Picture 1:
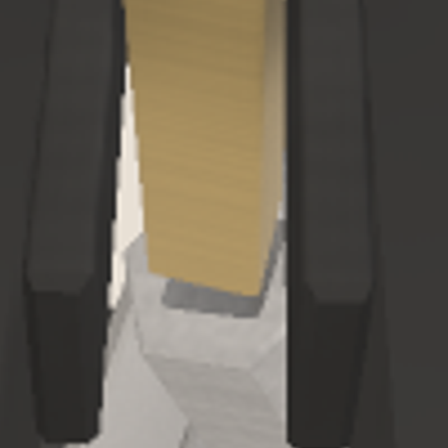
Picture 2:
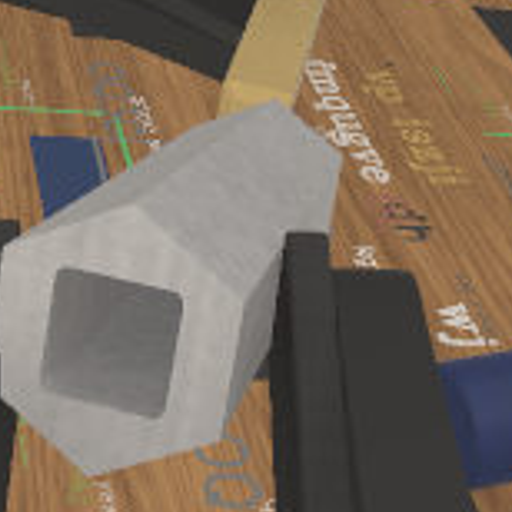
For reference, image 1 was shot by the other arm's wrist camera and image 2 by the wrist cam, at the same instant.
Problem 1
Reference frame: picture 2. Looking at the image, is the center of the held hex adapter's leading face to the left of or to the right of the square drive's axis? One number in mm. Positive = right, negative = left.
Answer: +3

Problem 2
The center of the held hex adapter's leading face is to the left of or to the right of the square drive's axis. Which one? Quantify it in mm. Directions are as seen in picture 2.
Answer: 3 mm right

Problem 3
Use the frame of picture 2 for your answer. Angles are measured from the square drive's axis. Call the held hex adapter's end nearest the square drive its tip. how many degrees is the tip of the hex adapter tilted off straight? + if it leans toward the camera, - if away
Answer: -20.2°

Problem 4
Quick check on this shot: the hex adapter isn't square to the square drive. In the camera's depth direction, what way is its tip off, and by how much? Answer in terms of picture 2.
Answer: Away from the camera, 20.2°

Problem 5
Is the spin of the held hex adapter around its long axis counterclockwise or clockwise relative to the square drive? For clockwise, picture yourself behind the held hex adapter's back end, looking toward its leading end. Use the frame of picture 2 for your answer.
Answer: counterclockwise

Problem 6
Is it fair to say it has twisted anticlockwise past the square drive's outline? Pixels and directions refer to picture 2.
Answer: Yes

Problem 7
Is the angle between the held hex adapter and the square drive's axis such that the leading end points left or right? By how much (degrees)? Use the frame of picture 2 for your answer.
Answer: 6.3° right
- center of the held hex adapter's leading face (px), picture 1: (224, 263)
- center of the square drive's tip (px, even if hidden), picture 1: (215, 240)
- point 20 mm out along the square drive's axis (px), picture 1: (218, 370)
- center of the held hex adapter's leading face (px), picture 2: (261, 181)
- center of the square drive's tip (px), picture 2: (249, 122)
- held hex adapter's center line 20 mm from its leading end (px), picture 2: (215, 230)
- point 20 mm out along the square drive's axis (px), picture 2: (206, 244)
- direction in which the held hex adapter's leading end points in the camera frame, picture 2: [0.25, -0.13, 0.96]
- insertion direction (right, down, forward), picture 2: [0.24, -0.47, 0.85]
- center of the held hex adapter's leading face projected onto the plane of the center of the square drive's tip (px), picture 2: (277, 130)
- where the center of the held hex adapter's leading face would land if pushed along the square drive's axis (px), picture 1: (223, 198)

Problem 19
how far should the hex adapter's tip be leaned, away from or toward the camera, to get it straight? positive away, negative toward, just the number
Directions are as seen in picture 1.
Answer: -9.8°
